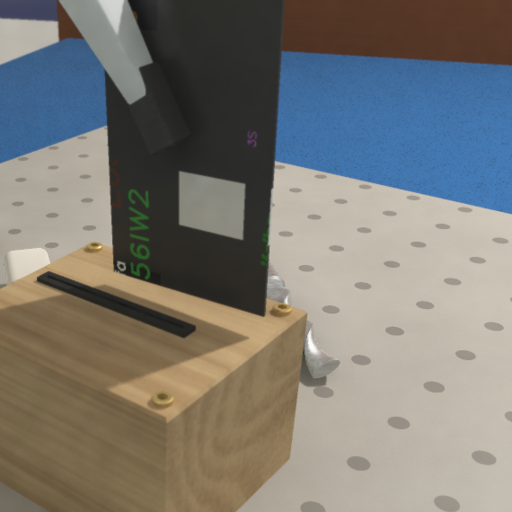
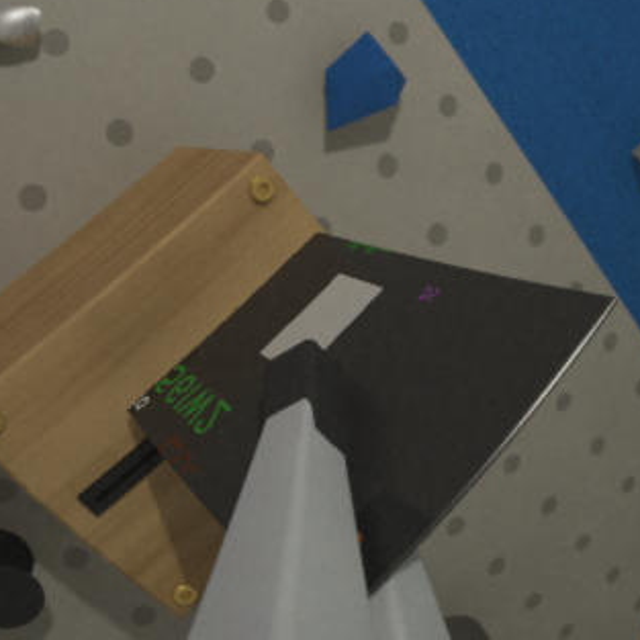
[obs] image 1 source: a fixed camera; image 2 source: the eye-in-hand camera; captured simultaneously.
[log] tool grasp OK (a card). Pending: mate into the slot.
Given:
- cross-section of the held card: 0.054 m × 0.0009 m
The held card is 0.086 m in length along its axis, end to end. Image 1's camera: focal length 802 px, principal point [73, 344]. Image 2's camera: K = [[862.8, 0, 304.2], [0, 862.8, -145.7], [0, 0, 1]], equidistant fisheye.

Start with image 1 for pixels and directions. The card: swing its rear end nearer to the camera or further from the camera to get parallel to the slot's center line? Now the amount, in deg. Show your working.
Tip at [184, 292]
50 mm back along its center line: [185, 127]
If it were straight, that would be at [189, 128]
The difference has a component of 0.9 px further from the camera
At about 1.1 px/mm, that's 0.9 / 1.1 = 0.8 mm
Its rear end leans asin(0.8 / 50) = 1° that way, so its tip points nearer to the camera
Final answer: Nearer, 1°

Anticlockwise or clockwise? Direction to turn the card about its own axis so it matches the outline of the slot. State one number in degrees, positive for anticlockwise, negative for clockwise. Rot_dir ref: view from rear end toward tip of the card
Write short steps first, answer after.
Across its tip, its midline runs from [118, 272] to [260, 315]
Matched to the slot, that would run from [119, 272] to [259, 316]
So it's rolled about 1° anticlockwise
Final answer: -1

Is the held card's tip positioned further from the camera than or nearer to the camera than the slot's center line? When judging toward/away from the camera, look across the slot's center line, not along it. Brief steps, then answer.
Image 1: tip at [184, 292], slot at [111, 300]
Image 2: tip at [225, 321], slot at [193, 417]
Let g be the gap along the axis, d the offset away from image 1's camera, and s the offset to the right in image 1
s ≈ 22.3 mm
In image 1 it looks 1.6 mm out along the axis: 0.88 g + 0.47 d - 0.02 s = 1.6
In image 2 it looks -9.0 mm out along the axis: 0.45 g - 0.73 d - 0.51 s = -9.0
Solving: g = 3.1 mm, d = -1.4 mm
Final answer: Nearer

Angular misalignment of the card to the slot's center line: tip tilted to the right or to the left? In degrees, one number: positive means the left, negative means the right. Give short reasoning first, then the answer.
Tip at [184, 292]
50 mm back along its center line: [185, 127]
If it were straight, that would be at [189, 128]
The difference has a component of 4.2 px to the left
At about 3.74 px/mm, that's 4.2 / 3.74 = 1.1 mm
Its rear end leans asin(1.1 / 50) = 1° that way, so its tip points to the right
Final answer: -1
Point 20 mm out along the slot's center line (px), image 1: [109, 240]
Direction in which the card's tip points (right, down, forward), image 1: [0.07, 0.86, 0.50]
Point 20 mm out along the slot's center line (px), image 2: [229, 449]
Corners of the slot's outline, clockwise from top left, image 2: [97, 496], [281, 331], [285, 336], [101, 500]
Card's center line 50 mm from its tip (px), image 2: [341, 392]
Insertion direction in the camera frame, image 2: [-0.44, 0.28, 0.85]
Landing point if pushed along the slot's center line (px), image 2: [219, 318]
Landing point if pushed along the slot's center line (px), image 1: [184, 301]
